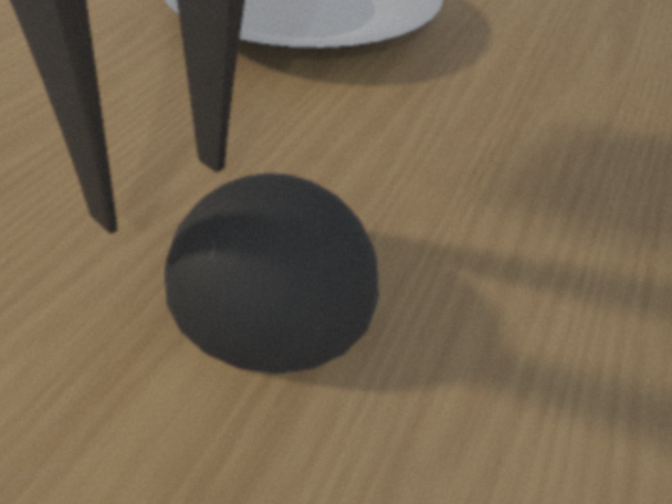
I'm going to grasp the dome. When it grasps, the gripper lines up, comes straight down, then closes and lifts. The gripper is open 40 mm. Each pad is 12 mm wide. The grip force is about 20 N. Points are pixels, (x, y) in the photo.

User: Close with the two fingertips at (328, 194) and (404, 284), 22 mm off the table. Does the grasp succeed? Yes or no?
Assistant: No
